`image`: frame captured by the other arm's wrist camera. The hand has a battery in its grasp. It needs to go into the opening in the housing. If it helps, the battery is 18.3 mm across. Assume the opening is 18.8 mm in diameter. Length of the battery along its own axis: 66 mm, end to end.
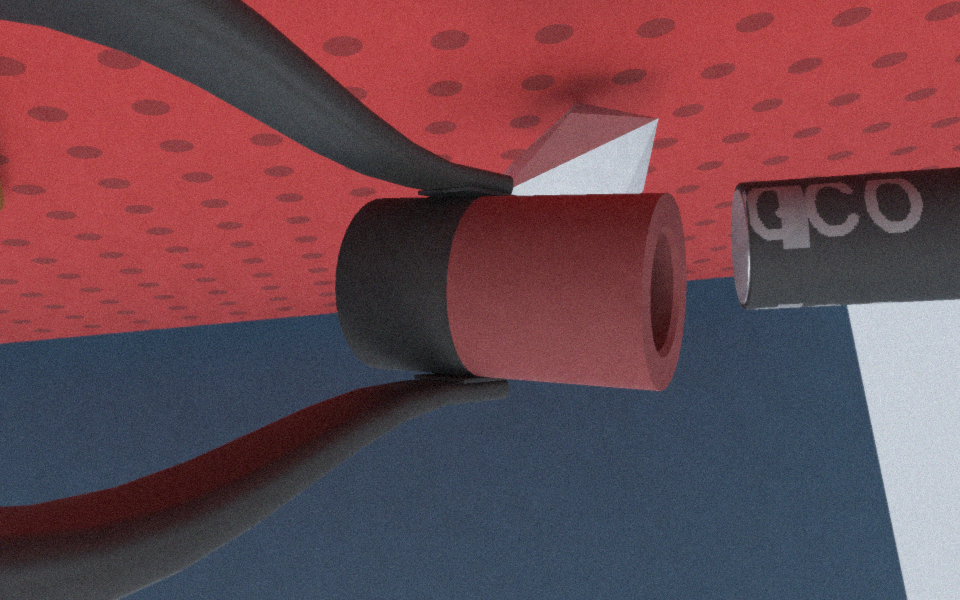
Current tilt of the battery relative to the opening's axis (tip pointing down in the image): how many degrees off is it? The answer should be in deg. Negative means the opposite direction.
4
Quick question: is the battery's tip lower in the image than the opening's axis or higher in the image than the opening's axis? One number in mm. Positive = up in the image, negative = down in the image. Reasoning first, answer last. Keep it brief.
Tip at (739, 246), opening at (666, 292)
Gap along the axis ≈ 11.9 mm
Pushed straight in, it lands at (657, 246)
Its miss has a component of 45.8 px up in the image
Scale that way ≈ 6.51 px/mm
Offset = 45.8 / 6.51 = 7.0 mm
Final answer: 7.0
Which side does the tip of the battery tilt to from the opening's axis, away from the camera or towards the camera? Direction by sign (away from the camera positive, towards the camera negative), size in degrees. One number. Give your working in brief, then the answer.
If it were straight, the battery would be seen about 82° from end-on
It's seen about 98° from end-on
Its rear end leans 98 - 82 = 16° away from the camera, so its tip points towards the camera
Final answer: -16
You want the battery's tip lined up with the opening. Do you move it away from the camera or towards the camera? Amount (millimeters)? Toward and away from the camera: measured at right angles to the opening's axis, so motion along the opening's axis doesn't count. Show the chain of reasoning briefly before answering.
Tip at (739, 246), opening at (666, 292)
Gap along the axis ≈ 11.9 mm
Pushed straight in, it lands at (657, 246)
Its miss has a component of 10.4 px towards the camera
Scale that way ≈ 1.49 px/mm
Offset = 10.4 / 1.49 = 7.0 mm
Final answer: 7.0 mm away
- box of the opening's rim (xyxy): [652, 232, 678, 351]
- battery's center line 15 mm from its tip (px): (849, 240)
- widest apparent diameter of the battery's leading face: 127 px
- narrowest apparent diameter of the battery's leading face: 18 px
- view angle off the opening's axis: 77 deg
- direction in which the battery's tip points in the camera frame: [-0.99, 0.05, 0.16]
